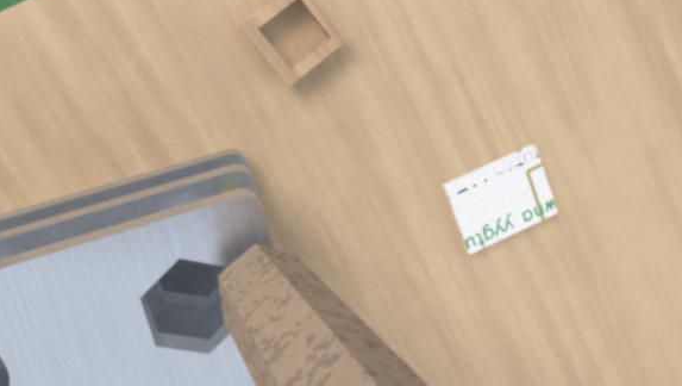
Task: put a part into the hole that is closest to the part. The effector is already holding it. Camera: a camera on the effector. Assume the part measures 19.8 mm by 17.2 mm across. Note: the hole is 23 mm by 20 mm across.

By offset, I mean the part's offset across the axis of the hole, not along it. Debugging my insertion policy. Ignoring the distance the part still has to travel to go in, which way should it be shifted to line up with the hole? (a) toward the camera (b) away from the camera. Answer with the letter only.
b
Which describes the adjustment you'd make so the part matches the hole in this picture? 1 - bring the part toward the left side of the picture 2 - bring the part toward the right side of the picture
1
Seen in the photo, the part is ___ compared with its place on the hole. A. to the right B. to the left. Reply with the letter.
A
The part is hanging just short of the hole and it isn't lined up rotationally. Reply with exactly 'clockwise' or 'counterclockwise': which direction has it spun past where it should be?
clockwise
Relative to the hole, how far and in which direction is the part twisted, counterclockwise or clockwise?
It's twisted 8° clockwise.
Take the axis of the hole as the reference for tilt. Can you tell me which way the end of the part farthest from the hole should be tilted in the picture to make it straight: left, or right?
Left
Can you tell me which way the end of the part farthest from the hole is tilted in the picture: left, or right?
Right
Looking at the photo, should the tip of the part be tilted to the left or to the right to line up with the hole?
To the right.
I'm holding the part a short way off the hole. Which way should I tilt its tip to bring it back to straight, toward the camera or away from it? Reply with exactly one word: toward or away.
toward
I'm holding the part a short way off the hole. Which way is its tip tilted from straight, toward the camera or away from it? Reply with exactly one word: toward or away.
away
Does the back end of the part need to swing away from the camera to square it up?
Yes
